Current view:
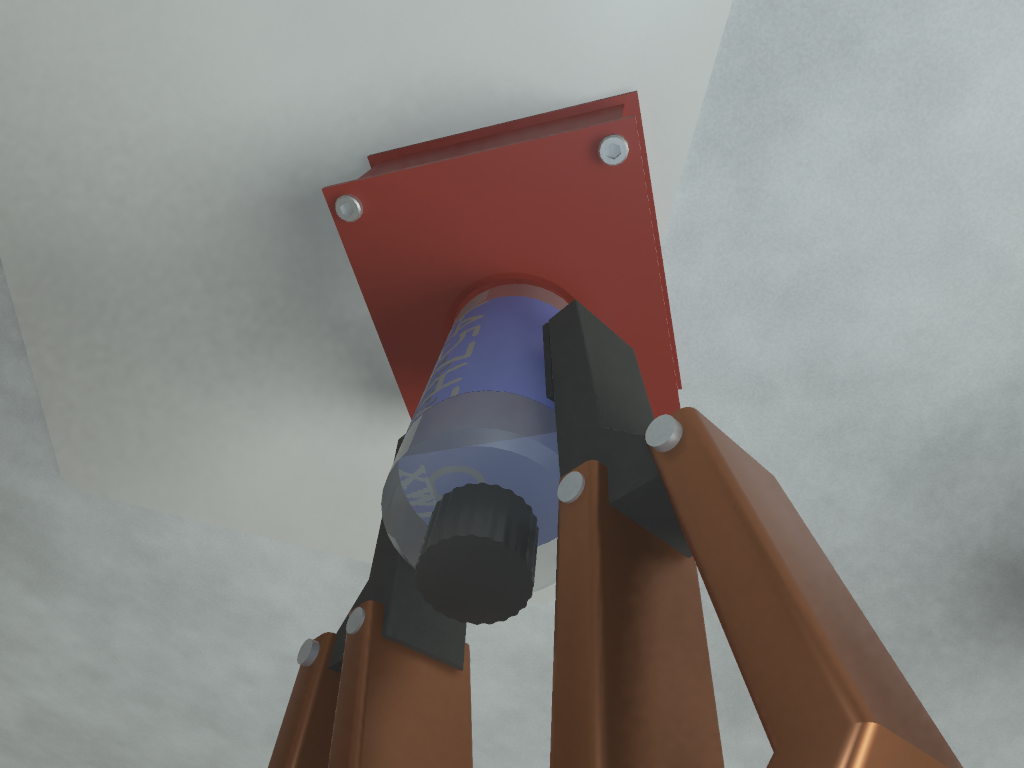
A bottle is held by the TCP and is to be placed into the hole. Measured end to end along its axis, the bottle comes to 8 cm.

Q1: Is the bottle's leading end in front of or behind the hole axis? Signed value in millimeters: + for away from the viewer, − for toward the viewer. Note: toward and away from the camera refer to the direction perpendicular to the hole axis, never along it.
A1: -3.3
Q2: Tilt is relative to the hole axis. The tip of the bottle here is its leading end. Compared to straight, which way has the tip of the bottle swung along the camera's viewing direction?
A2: Away from the camera
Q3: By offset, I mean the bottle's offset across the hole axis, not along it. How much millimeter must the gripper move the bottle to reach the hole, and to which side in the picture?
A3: 0.7 mm to the left
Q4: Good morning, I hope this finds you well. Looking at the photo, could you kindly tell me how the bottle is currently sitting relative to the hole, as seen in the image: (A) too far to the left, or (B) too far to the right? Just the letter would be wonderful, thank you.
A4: B
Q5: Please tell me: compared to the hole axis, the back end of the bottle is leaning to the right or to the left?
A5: right
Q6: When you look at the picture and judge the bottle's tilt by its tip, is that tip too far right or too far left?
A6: The tip is too far left.
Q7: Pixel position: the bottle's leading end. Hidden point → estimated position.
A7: (519, 347)
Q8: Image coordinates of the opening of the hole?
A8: (517, 344)
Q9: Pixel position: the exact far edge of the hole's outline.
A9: (499, 398)
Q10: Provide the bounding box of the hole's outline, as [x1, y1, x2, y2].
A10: [450, 280, 587, 402]
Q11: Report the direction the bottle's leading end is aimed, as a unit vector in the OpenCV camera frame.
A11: [0.09, -0.47, 0.88]
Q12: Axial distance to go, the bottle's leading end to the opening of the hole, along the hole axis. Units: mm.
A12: 6.7 mm
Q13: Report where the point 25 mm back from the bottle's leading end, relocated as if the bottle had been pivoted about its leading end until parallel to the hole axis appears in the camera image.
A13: (501, 402)
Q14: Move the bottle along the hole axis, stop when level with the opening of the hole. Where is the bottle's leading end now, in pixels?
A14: (523, 334)
